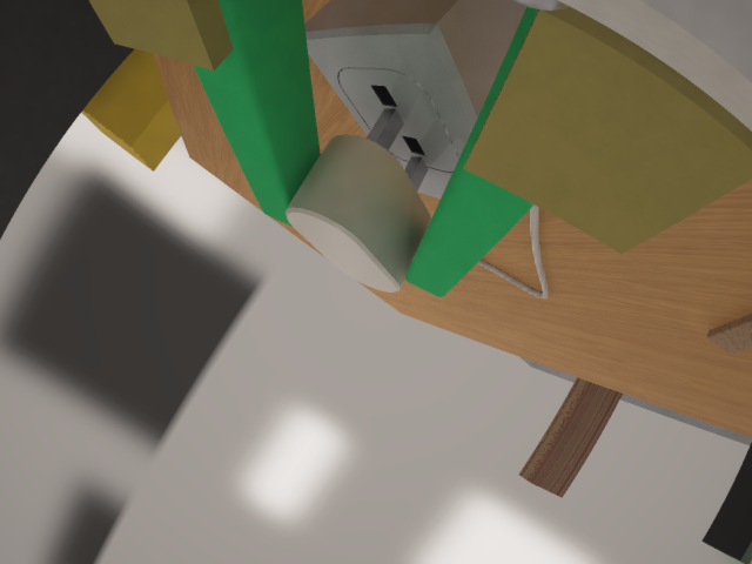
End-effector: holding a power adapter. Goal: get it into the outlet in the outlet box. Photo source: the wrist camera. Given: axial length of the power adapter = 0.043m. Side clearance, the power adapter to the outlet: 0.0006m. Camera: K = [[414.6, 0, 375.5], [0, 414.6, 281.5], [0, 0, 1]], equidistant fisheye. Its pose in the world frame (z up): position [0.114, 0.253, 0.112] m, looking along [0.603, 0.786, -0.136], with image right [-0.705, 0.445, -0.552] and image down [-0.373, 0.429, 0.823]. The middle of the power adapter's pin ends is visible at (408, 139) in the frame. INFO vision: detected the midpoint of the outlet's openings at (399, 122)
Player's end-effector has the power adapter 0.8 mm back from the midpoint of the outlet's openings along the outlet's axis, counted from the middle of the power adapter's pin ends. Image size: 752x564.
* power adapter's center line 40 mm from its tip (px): (350, 247)
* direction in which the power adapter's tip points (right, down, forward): [0.43, -0.87, 0.24]
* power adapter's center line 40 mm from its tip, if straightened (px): (334, 242)
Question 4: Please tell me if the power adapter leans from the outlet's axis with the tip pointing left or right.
left
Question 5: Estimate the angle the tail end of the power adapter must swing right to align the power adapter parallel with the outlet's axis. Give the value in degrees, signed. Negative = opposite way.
-6
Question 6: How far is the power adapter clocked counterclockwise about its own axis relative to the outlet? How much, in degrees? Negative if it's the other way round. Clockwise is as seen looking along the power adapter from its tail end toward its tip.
-2
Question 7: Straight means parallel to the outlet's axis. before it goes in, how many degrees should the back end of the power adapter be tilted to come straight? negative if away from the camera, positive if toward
-7°
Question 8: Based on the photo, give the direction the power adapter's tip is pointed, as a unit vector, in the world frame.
[0.16, 0.01, -0.99]
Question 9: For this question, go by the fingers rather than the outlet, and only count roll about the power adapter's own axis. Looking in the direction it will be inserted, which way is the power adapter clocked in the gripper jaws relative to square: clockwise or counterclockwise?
Counterclockwise
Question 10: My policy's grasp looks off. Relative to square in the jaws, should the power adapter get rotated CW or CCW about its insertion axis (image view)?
CW
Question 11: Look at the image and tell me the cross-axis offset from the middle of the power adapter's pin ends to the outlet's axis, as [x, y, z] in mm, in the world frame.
[0.3, -7.2, 0.0]
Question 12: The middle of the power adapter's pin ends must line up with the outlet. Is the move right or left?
left
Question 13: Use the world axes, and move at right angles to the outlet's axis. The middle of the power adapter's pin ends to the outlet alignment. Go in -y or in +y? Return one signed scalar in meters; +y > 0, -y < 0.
-0.007
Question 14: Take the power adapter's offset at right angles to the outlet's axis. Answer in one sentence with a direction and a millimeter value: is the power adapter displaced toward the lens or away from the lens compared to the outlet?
It is displaced 5 mm away from the lens.
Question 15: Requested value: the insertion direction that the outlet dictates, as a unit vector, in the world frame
[0.00, 0.00, -1.00]
